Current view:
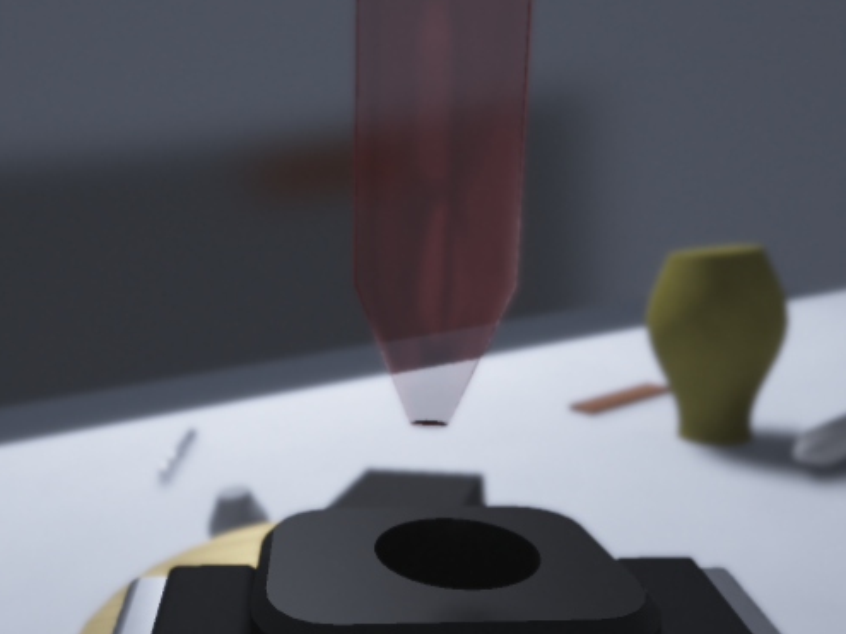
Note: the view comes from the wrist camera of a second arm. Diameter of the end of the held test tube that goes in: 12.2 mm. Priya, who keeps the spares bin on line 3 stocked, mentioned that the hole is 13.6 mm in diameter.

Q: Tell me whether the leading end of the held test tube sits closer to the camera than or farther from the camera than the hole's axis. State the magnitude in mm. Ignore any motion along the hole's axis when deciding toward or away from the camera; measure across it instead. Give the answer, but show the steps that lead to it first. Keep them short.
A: Tip at [429, 424], hole at [455, 549]
Gap along the axis ≈ 11.0 mm
Pushed straight in, it lands at [425, 555]
Its miss has a component of 7.4 px closer to the camera
Scale that way ≈ 5.28 px/mm
Offset = 7.4 / 5.28 = 1.4 mm
Answer: 1.4 mm closer
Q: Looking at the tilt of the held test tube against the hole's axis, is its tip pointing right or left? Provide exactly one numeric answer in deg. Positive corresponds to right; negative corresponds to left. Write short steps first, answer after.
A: Tip at [429, 424]
20 mm back along its center line: [437, 158]
If it were straight, that would be at [435, 158]
The difference has a component of 2.0 px right
At about 13.92 px/mm, that's 2.0 / 13.92 = 0.1 mm
Its tail end leans asin(0.1 / 20) = 0° that way
Answer: 0
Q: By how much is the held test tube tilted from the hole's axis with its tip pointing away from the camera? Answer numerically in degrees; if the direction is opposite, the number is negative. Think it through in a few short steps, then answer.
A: Tip at [429, 424]
20 mm back along its center line: [437, 158]
If it were straight, that would be at [435, 158]
The difference has a component of 0.1 px farther from the camera
At about 1.83 px/mm, that's 0.1 / 1.83 = 0.1 mm
Its tail end leans asin(0.1 / 20) = 0° that way
Answer: 0
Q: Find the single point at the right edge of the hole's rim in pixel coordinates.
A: [540, 555]
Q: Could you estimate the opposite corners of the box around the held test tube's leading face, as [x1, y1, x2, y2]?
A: [409, 419, 448, 429]
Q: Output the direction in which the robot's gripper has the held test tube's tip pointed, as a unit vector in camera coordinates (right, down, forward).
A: [0.00, 0.98, 0.19]
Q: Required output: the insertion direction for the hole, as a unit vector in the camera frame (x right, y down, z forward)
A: [0.01, 0.98, 0.20]
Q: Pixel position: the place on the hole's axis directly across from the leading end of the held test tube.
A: [460, 421]
